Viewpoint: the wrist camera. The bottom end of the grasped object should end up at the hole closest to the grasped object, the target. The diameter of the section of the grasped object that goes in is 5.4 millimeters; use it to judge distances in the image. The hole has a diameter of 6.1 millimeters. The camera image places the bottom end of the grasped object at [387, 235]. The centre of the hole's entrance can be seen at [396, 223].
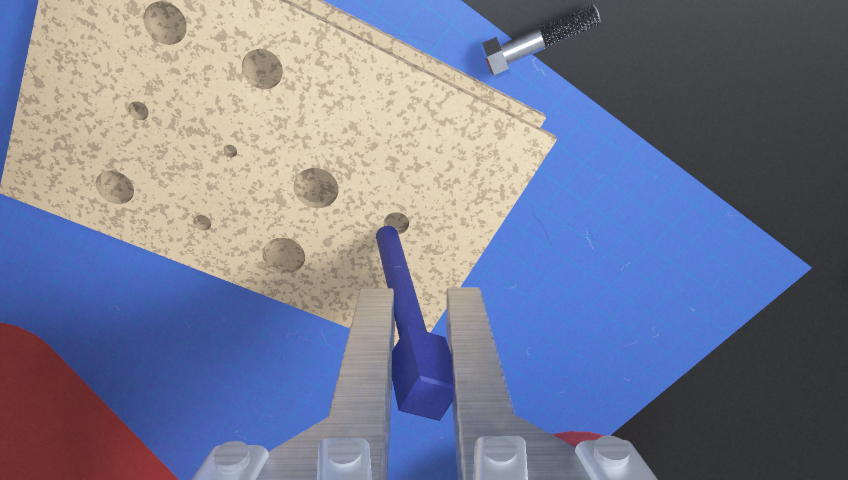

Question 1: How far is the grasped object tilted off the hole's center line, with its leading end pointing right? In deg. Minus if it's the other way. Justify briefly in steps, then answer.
Leading end at [387, 235]
50 mm back along its center line: [423, 374]
If it were straight, that would be at [376, 380]
The difference has a component of 46.1 px right
At about 5.73 px/mm, that's 46.1 / 5.73 = 8.0 mm
Its back end leans asin(8.0 / 50) = 9° that way, so its leading end points left
Answer: -9
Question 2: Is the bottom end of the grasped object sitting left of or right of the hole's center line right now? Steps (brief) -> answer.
Leading end at [387, 235], hole at [396, 223]
Gap along the axis ≈ 1.6 mm
Pushed straight in, it lands at [387, 232]
Its miss has a component of 8.5 px left
Scale that way ≈ 4.16 px/mm
Offset = 8.5 / 4.16 = 2.0 mm
Answer: left
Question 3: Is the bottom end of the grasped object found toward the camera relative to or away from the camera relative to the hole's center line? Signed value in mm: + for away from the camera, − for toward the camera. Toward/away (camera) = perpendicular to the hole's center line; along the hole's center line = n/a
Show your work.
Leading end at [387, 235], hole at [396, 223]
Gap along the axis ≈ 1.6 mm
Pushed straight in, it lands at [387, 232]
Its miss has a component of 9.4 px away from the camera
Scale that way ≈ 3.6 px/mm
Offset = 9.4 / 3.6 = 2.6 mm
Answer: 2.6
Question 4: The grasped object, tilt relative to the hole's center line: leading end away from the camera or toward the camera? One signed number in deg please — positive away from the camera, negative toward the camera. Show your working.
If it were straight, the grasped object would be seen about 31° from end-on
It's seen about 30° from end-on
Its back end leans 31 - 30 = 1° toward the camera, so its leading end points away from the camera
Answer: 1
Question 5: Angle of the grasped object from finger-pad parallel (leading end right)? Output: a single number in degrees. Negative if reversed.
-9
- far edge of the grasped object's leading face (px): [386, 245]
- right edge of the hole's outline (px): [409, 224]
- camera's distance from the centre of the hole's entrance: 15.8 cm
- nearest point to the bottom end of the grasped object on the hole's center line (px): [396, 226]
